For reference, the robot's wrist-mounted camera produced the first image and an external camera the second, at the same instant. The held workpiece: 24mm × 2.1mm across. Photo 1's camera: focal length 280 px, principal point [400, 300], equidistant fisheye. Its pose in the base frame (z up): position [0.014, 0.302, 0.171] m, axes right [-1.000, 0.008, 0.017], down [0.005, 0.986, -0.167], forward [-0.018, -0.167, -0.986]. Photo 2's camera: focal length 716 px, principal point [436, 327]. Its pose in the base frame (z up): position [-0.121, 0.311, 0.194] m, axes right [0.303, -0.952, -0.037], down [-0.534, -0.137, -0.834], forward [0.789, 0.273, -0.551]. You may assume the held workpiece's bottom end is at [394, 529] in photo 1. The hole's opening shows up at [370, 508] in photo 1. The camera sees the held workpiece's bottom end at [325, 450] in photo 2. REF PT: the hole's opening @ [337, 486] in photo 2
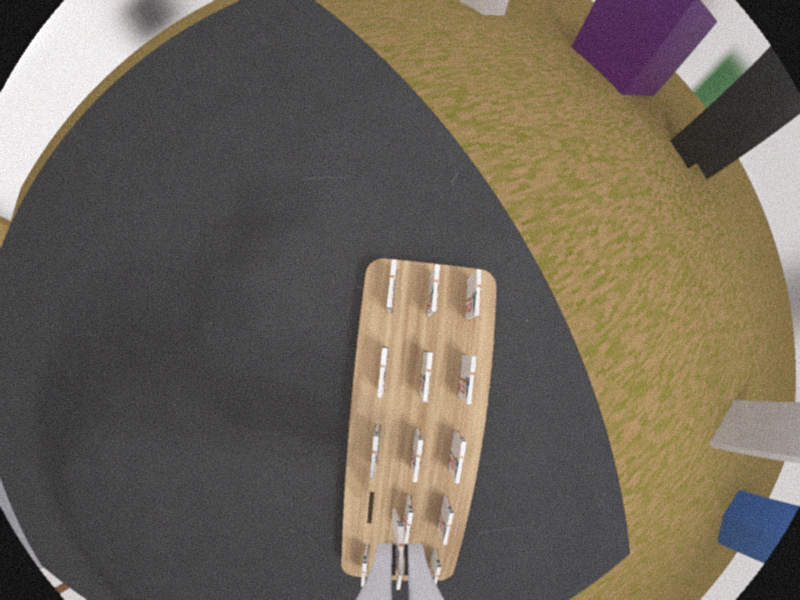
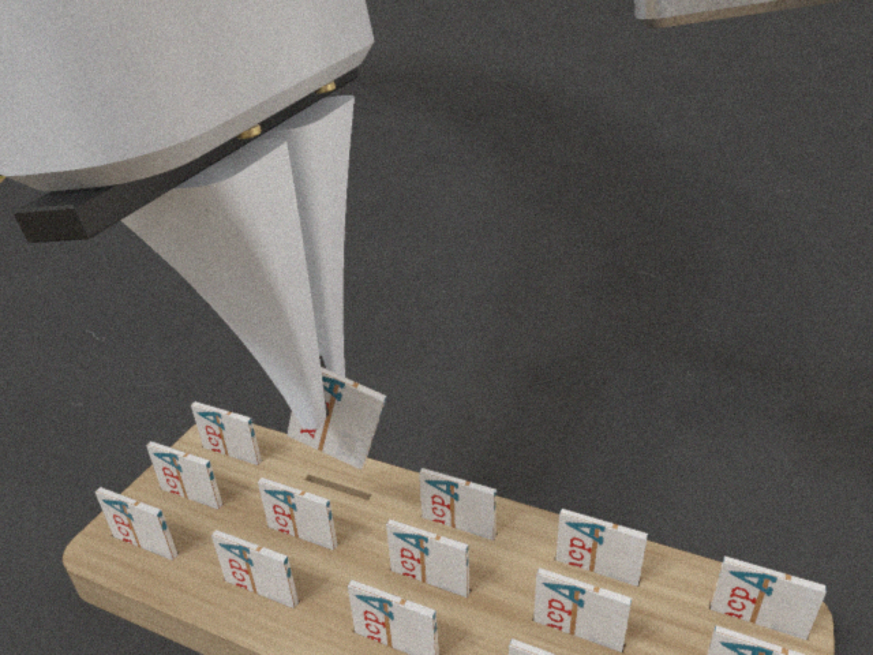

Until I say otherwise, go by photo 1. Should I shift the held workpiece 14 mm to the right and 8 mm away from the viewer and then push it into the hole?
No. That move goes the wrong way. Tilt the held workpiece's tail end 3.1° to the left and 19.7° away from the viewer, pivoting on its leading end. Turn it 5.8° clockwise, as seen from its tail end. Shift the held workpiece 14 mm to the left and 8 mm away from the viewer. Then push it straight in.
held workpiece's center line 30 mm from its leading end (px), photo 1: [400, 550]
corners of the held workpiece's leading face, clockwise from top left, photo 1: [392, 508], [396, 508], [397, 549], [393, 550]
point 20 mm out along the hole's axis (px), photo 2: [330, 441]
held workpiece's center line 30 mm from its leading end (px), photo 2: [342, 384]
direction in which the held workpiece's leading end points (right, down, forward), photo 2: [-0.25, 0.69, 0.67]
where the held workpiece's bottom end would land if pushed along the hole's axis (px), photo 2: [337, 523]
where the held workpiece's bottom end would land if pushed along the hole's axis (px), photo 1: [394, 500]
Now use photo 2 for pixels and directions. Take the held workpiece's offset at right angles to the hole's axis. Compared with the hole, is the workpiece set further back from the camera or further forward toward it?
Further forward
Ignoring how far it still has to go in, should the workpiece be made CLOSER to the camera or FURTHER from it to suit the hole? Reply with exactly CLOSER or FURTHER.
FURTHER
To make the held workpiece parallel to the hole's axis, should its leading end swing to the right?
yes
